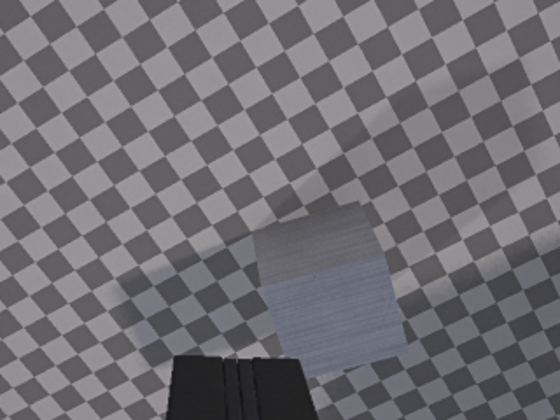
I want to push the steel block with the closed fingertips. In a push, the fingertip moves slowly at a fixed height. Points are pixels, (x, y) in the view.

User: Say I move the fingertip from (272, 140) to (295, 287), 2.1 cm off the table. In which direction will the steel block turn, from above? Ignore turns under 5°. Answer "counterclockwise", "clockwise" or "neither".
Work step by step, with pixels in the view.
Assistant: In the view, it goes mostly down.
The center of mass is at (326, 289). Projected to the push's height, it's at (330, 300).
The push's line passes left of the center of mass.
Pushing down, left of the center of mass, turns it counterclockwise.
Answer: counterclockwise
